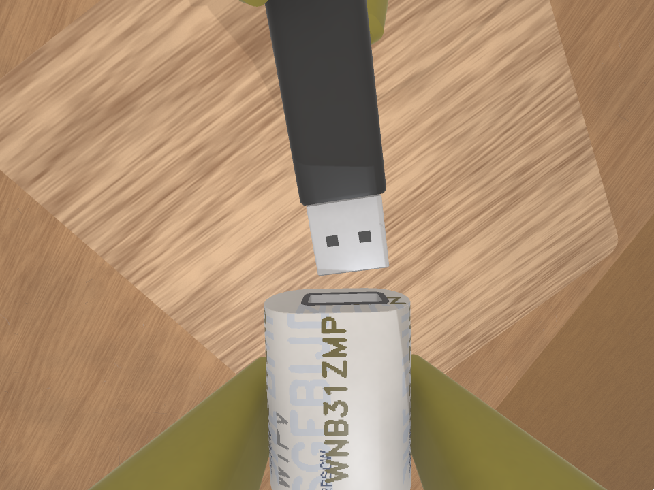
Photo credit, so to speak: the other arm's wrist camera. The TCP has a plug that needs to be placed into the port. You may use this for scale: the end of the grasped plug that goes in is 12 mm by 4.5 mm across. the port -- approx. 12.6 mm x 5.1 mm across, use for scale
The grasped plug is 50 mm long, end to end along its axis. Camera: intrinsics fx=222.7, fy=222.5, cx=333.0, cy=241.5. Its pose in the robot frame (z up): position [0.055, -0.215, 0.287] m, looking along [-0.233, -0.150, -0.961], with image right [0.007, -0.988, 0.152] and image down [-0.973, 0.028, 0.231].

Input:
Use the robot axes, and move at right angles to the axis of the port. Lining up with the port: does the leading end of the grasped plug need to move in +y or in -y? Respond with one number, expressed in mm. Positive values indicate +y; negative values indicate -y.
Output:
+1.6
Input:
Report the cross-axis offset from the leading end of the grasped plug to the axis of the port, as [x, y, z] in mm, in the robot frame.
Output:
[-0.1, 1.6, -0.4]
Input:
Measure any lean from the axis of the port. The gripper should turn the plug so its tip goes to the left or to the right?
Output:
So the tip goes to the left.
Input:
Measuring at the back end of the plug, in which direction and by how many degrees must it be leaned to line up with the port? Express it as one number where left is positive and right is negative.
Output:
-7°
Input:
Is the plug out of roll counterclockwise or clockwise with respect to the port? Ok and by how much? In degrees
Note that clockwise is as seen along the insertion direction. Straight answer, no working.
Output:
Clockwise, 4 degrees
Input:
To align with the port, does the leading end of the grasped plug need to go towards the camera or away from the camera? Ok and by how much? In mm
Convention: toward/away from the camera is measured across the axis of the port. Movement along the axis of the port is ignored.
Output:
0.0 mm
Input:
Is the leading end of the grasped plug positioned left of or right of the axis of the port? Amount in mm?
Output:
Right, 1.6 mm
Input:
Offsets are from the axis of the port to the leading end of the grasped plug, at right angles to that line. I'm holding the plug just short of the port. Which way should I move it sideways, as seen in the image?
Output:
Left.
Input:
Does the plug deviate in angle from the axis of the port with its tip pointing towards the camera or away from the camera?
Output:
Away
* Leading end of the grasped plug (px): [353, 268]
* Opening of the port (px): [344, 298]
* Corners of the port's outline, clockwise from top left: [310, 294], [377, 293], [383, 301], [307, 303]
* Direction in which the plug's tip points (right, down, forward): [0.15, 0.97, 0.18]
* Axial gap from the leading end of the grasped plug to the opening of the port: 5.3 mm
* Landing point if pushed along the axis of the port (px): [353, 298]
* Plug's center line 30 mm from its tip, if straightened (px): [349, 92]
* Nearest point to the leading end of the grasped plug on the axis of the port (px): [343, 268]
